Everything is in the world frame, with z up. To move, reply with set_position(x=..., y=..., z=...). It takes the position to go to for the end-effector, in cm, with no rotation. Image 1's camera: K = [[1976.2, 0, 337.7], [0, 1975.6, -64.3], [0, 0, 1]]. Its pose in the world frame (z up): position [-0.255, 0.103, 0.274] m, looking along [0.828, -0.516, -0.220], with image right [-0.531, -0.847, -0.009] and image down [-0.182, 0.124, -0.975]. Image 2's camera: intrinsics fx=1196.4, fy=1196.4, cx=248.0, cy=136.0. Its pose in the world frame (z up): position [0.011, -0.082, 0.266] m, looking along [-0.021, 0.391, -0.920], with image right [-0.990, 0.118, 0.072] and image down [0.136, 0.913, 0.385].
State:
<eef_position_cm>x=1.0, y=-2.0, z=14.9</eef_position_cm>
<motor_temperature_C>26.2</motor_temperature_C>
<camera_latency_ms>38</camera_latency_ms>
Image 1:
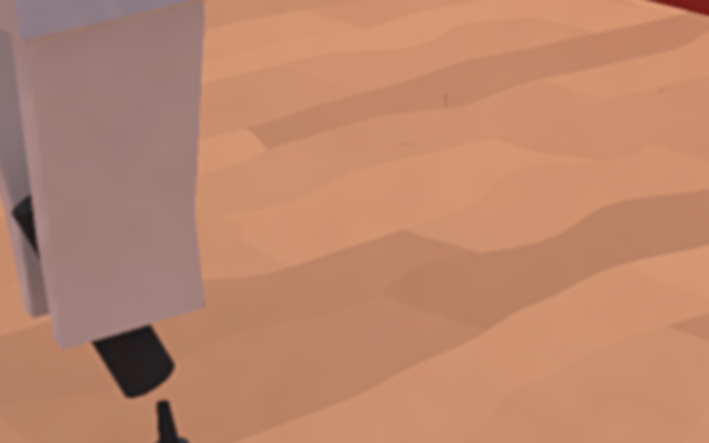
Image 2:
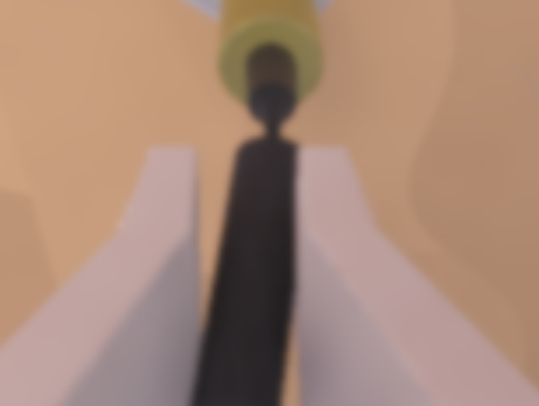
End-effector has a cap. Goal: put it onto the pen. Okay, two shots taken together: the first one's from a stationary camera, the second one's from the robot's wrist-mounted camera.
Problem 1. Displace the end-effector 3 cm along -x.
set_position(x=-2.0, y=-2.0, z=14.9)
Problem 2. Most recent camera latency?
38 ms
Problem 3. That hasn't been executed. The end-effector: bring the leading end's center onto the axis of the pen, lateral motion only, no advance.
set_position(x=1.0, y=-2.1, z=14.9)
